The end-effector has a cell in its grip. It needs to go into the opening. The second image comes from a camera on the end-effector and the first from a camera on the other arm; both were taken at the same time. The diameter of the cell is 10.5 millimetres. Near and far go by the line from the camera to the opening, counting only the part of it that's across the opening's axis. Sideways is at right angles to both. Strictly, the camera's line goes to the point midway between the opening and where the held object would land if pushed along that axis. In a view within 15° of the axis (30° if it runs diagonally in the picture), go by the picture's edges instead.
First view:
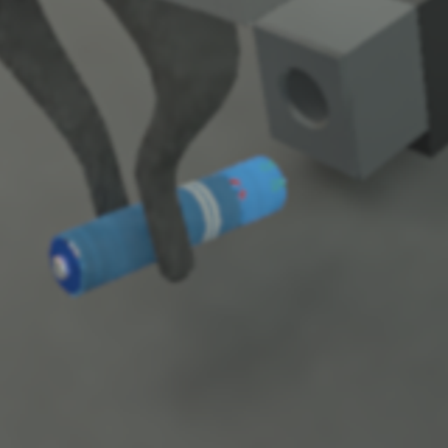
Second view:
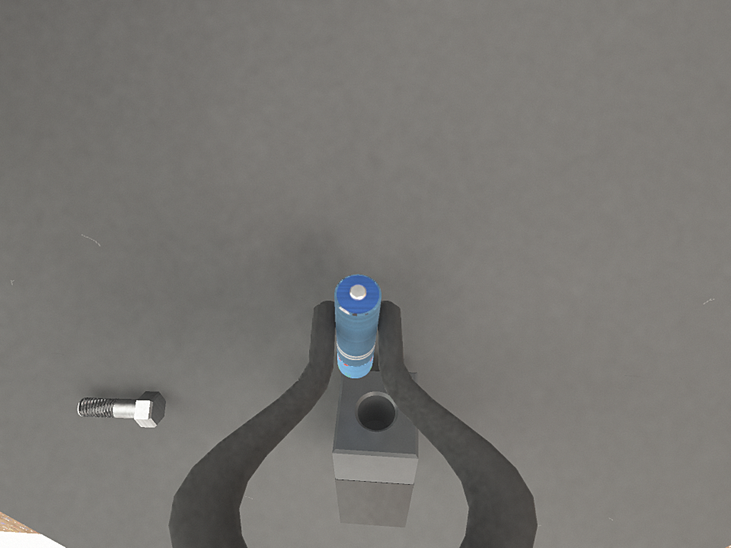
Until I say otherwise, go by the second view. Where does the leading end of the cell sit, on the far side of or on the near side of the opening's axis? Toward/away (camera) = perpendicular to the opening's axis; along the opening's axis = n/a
far side
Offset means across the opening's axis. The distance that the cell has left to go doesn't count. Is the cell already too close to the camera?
No
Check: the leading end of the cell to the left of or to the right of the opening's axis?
left
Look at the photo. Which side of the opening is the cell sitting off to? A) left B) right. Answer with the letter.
A
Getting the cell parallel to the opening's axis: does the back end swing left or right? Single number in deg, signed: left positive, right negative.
2
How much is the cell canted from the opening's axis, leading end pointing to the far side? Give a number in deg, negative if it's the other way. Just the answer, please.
13
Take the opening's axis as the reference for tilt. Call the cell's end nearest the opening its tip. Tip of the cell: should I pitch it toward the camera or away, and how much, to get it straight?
Toward, 13°
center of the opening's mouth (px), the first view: [303, 98]
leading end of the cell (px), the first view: [268, 183]
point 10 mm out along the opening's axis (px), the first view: [267, 122]
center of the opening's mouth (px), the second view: [376, 411]
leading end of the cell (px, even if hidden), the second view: [355, 361]
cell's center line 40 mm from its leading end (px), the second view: [357, 301]
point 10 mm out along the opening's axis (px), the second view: [376, 395]
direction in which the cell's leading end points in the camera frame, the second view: [-0.03, 0.50, 0.87]
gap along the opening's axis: 17.9 mm
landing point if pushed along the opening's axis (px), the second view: [355, 391]
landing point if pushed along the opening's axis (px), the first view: [332, 136]
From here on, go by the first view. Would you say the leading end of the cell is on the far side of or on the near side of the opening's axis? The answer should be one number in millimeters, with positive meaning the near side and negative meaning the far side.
0.9
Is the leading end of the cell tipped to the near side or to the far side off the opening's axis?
far side
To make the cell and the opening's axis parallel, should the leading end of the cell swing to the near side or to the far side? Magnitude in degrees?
near side, 7 degrees
